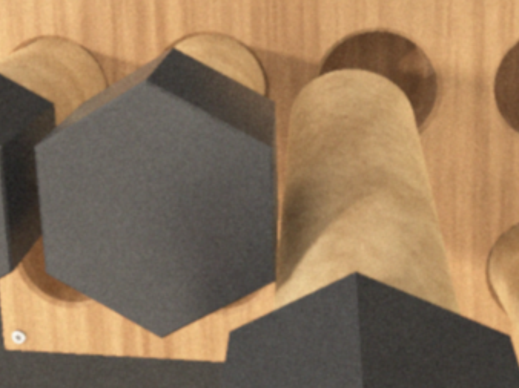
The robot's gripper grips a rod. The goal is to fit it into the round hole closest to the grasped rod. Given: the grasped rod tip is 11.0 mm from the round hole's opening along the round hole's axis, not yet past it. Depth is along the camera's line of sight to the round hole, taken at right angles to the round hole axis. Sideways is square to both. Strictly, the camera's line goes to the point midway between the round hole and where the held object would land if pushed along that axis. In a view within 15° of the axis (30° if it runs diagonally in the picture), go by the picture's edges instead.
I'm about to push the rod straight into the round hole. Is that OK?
No. Tilt the rod's back end 7° to the right and 11° toward the viewer, pivoting on its tip. Move the rod 0.0095 m to the right and 0.0031 m toward the viewer. Then guide it straight in.
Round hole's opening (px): (377, 89)
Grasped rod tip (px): (350, 123)
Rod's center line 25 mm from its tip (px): (354, 180)
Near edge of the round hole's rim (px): (356, 35)
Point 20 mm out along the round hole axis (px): (387, 110)
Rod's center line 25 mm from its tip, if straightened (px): (360, 157)
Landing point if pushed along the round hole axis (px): (347, 111)
